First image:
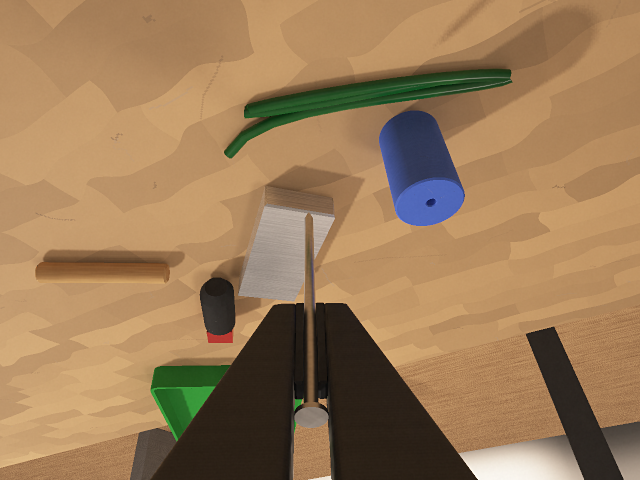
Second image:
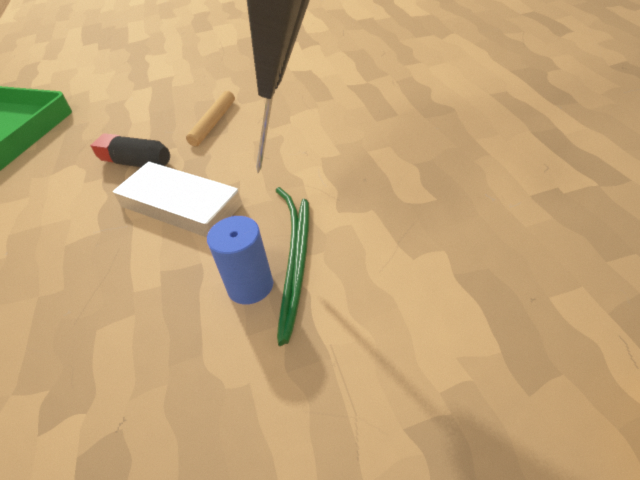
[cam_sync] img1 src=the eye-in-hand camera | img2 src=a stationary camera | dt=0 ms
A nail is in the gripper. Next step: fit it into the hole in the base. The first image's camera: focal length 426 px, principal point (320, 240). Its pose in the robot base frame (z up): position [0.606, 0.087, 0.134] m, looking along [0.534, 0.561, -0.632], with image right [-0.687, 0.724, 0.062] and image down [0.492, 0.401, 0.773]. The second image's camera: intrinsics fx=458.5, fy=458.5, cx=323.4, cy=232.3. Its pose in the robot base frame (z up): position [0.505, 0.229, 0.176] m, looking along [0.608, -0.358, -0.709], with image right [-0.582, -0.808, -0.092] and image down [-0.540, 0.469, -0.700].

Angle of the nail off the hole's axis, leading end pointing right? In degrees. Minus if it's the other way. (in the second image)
-16.7

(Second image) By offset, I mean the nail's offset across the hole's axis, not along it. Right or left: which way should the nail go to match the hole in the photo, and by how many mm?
Left, 18.2 mm

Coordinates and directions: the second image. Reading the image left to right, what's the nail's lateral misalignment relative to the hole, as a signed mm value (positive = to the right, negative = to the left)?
+18.2 mm

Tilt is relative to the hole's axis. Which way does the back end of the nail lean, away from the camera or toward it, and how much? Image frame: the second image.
Toward the camera, 6.9 degrees.

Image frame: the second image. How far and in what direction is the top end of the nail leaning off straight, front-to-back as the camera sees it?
6.9° toward the camera

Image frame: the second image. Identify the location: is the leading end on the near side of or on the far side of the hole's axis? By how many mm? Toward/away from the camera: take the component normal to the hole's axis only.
36.9 mm to the far side

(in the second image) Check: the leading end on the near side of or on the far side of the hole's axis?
Far side
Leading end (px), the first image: (308, 212)
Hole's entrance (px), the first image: (431, 202)
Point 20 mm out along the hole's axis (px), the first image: (446, 250)
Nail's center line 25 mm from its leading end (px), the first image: (309, 256)
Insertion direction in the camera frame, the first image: [-0.06, -0.77, 0.63]
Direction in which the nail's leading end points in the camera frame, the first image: [-0.03, -0.54, 0.84]
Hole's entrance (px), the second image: (234, 234)
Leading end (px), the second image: (257, 173)
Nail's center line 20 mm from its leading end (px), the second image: (262, 140)
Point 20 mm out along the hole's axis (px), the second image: (222, 199)
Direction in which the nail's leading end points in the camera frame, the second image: [-0.22, 0.67, 0.71]
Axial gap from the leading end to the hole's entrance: 1.1 mm
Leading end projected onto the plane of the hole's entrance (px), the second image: (258, 175)
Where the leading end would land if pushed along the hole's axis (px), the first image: (308, 210)

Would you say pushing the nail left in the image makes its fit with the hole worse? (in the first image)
Yes
